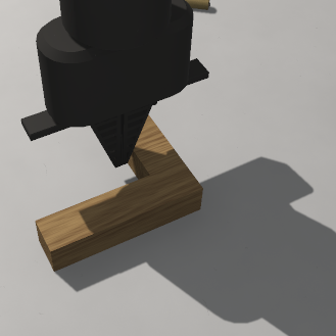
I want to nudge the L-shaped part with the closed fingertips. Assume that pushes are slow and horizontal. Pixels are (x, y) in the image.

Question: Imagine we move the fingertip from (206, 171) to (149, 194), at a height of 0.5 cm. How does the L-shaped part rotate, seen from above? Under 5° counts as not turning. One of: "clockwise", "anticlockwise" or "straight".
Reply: clockwise

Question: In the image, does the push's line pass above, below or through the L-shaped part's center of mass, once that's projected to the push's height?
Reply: Below it

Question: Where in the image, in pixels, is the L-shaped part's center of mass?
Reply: (128, 176)
